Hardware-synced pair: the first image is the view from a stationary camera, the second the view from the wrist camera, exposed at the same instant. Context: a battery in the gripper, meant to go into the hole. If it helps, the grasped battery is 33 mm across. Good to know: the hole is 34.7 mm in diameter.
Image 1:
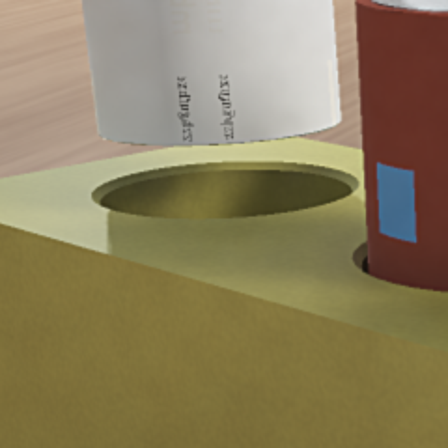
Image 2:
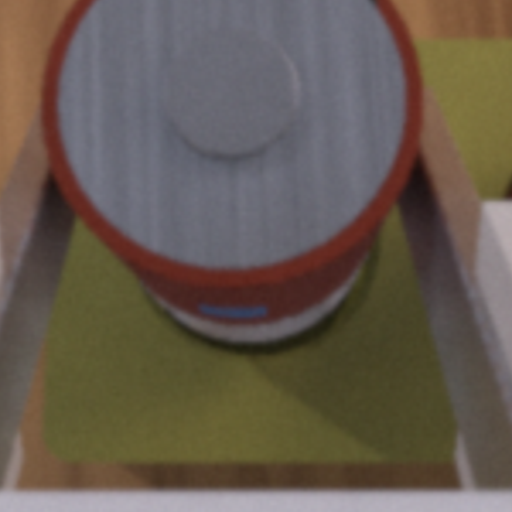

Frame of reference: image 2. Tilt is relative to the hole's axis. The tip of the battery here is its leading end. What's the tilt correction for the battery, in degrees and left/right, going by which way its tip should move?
2° left
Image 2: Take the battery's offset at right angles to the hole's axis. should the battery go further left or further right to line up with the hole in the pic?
further right
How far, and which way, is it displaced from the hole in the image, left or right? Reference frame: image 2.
1 mm left
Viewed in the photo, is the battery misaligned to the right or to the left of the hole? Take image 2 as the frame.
Left
